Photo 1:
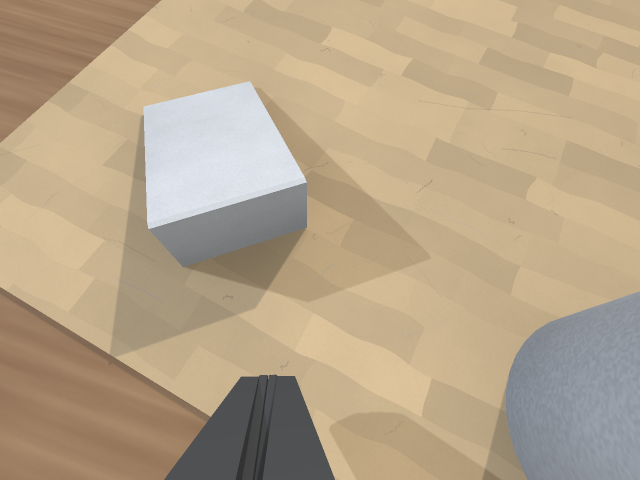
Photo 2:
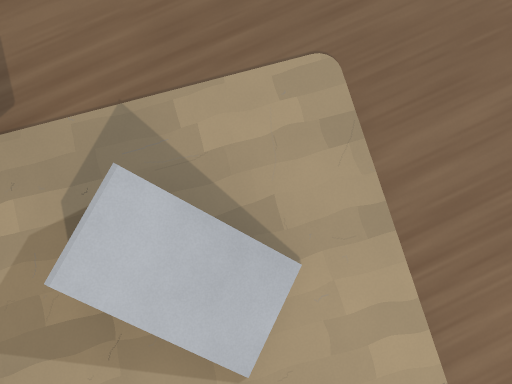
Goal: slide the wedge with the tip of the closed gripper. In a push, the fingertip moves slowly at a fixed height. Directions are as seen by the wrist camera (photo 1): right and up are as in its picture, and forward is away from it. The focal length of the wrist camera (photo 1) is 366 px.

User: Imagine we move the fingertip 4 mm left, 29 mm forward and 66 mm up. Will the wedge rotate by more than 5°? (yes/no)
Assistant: yes
